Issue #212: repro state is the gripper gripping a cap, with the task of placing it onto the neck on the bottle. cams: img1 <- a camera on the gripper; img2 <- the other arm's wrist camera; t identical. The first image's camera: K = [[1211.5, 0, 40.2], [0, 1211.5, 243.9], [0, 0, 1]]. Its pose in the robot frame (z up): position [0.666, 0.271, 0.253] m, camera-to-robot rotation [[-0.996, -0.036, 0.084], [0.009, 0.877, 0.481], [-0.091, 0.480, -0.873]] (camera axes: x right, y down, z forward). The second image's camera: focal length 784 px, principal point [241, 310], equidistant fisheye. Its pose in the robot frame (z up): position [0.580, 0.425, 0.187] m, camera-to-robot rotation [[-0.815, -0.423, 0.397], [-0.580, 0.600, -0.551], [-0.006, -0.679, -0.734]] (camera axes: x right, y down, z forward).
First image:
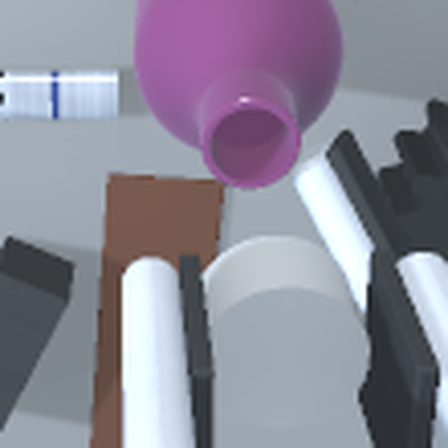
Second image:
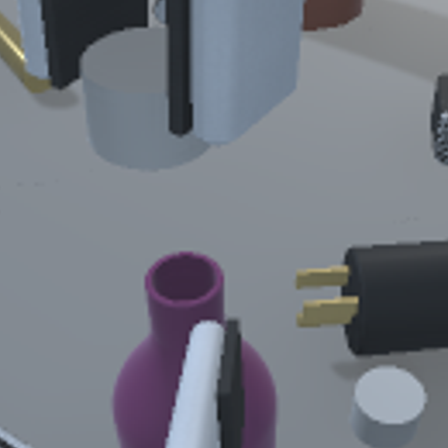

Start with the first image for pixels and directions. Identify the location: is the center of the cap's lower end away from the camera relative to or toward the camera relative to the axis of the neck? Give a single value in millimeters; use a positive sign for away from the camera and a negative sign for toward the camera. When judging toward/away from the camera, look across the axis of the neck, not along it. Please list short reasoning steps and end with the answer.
The first image: leading end at [271, 303], neck at [250, 145]
The second image: leading end at [152, 132], neck at [183, 277]
Let g be the gap along the axis, d the offset away from the first image's camera, and s the offset to the right in the first image
s ≈ -0.3 mm
In the first image it looks 20.3 mm out along the axis: 0.41 g + 0.91 d = 20.3
In the second image it looks 22.7 mm out along the axis: 0.71 g - 0.61 d - 0.35 s = 22.7
Solving: g = 36.8 mm, d = 5.7 mm
Answer: 5.7
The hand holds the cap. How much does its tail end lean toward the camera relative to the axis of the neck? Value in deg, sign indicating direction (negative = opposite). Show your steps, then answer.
Leading end at [271, 303]
10 mm back along its center line: [281, 345]
If it were straight, that would be at [278, 346]
The difference has a component of 0.6 px toward the camera
At about 6.93 px/mm, that's 0.6 / 6.93 = 0.1 mm
Its tail end leans asin(0.1 / 10) = 1° that way, so its leading end points away from the camera
Answer: 1
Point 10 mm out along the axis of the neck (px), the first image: [254, 173]
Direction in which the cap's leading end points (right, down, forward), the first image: [0.05, -0.47, 0.88]
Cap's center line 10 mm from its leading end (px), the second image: [150, 76]
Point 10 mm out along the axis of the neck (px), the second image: [180, 238]
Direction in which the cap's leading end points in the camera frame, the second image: [-0.03, 0.67, 0.74]
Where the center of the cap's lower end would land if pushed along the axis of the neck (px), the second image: [168, 297]
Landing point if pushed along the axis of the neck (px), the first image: [253, 178]
